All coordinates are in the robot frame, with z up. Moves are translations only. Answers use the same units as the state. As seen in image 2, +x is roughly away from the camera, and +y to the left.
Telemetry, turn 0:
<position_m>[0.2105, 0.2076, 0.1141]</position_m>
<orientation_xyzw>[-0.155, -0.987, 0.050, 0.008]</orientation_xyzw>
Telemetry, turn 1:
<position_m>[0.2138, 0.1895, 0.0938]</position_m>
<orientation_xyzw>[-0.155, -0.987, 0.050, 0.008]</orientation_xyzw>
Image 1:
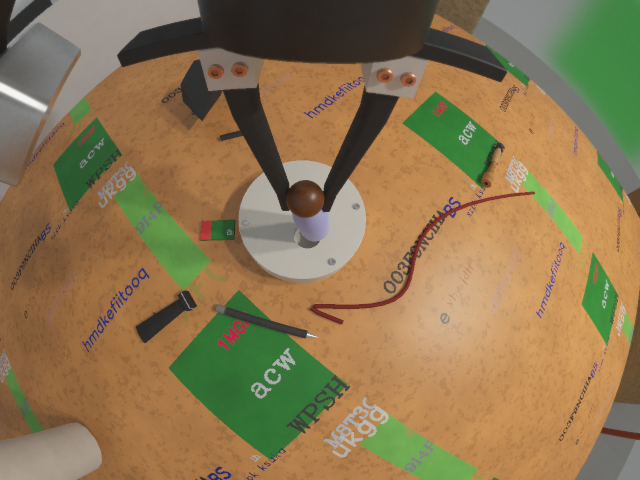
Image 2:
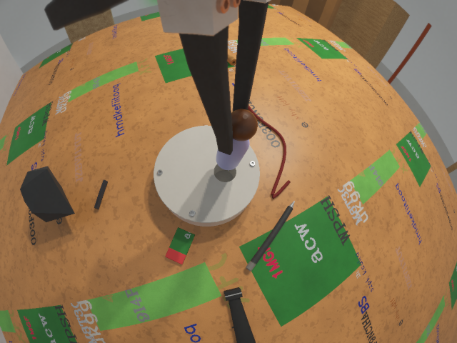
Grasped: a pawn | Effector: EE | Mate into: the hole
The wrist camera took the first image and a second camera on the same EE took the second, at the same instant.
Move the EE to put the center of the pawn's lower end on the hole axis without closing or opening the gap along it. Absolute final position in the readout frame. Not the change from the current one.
[0.2082, 0.1903, 0.0938]

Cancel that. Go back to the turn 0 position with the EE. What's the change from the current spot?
[-0.0033, 0.0181, 0.0203]

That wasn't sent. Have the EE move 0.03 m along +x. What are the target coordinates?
[0.2438, 0.1895, 0.0938]
